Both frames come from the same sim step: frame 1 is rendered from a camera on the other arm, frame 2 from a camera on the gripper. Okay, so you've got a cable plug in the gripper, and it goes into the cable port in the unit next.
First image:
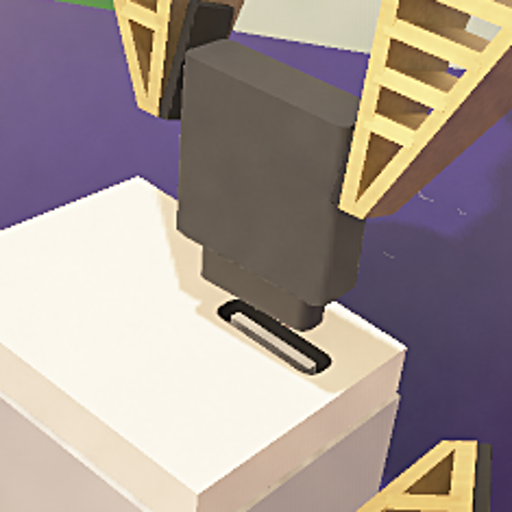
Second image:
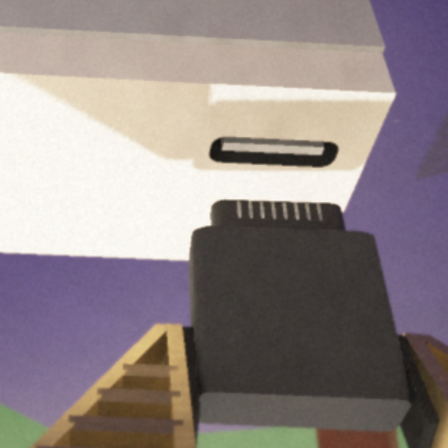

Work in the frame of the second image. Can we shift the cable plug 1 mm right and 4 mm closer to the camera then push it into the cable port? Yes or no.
No. Roll the cable plug 3 degrees clockwise, as seen from its back end. Then make that move, and push it straight in.
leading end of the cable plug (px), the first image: (261, 297)
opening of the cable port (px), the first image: (273, 335)
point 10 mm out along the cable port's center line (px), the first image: (280, 284)
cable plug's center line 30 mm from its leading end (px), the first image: (279, 113)
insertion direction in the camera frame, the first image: [-0.20, 0.79, 0.58]
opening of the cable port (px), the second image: (273, 152)
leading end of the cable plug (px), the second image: (274, 211)
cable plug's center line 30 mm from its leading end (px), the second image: (296, 380)
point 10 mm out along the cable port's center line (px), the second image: (281, 199)
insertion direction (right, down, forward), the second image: [0.01, -0.76, 0.65]
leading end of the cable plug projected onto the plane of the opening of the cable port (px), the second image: (267, 168)
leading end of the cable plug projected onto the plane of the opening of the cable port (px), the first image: (255, 345)
